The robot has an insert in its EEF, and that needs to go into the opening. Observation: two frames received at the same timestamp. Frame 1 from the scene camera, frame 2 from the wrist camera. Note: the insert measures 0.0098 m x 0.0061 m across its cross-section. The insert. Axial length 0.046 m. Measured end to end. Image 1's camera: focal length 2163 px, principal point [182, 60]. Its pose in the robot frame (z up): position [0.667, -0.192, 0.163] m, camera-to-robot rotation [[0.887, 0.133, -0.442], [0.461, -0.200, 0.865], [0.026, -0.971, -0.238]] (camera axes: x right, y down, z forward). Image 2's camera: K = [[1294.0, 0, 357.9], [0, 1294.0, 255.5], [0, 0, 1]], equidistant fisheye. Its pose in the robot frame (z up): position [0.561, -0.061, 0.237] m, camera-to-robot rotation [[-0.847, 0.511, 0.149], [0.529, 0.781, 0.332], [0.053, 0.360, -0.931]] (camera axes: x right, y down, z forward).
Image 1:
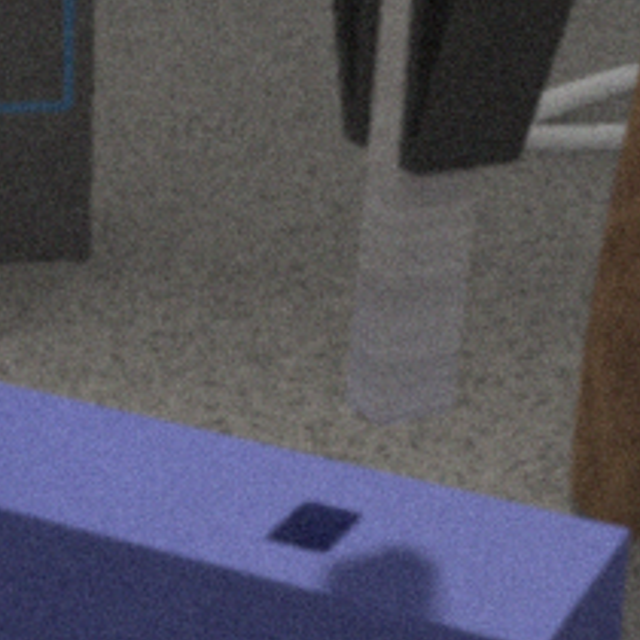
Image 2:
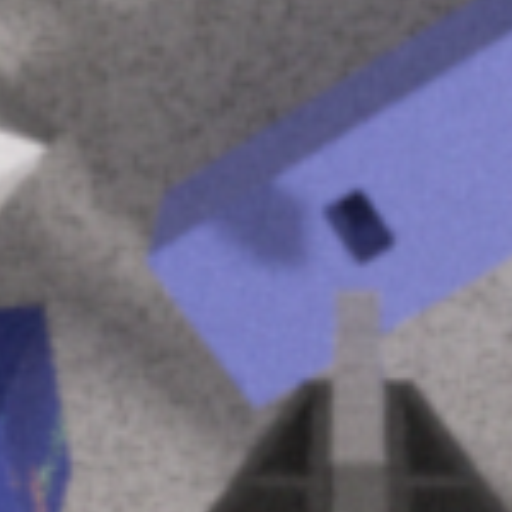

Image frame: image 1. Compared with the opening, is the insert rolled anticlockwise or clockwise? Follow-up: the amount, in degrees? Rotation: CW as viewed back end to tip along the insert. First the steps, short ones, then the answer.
Across its tip, its midline runs from [360, 416] to [437, 400]
Matched to the opening, that would run from [381, 425] to [416, 391]
So it's rolled about 32° clockwise
Final answer: 32° clockwise
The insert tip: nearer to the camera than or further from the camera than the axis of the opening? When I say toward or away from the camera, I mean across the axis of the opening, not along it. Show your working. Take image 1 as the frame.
Image 1: tip at [399, 407], opening at [314, 526]
Image 2: tip at [357, 320], opening at [359, 227]
Let g be the gap along the axis, d the offset away from image 1's camera, and s the offset to the right in image 1
s ≈ 8.1 mm
In image 1 it looks 12.5 mm out along the axis: 0.9 g + 0.43 d - 0.01 s = 12.5
In image 2 it looks -2.3 mm across the axis (right is positive): 0.71 d - 0.7 s = -2.3
Solving: g = 11.7 mm, d = 4.7 mm
Final answer: Further
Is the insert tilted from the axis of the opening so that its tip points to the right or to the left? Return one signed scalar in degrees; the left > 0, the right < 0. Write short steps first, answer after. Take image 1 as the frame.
Tip at [399, 407]
20 mm back along its center line: [416, 227]
If it were straight, that would be at [409, 224]
The difference has a component of 7.9 px to the right
At about 9.92 px/mm, that's 7.9 / 9.92 = 0.8 mm
Its back end leans asin(0.8 / 20) = 2° that way, so its tip points to the left
Final answer: 2
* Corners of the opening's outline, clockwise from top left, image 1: [262, 538], [305, 499], [366, 514], [324, 554]
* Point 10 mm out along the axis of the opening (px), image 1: [318, 436]
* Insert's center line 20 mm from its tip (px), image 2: [357, 387]
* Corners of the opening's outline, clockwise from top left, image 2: [319, 210], [360, 185], [399, 244], [359, 268]
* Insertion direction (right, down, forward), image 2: [-0.05, -0.36, 0.93]
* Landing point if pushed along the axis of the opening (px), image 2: [353, 287]
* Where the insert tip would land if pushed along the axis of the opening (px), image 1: [393, 511]
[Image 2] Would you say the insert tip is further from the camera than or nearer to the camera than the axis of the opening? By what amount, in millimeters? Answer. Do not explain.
9.1 mm further
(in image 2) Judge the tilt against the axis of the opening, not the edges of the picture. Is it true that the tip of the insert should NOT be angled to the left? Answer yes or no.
no
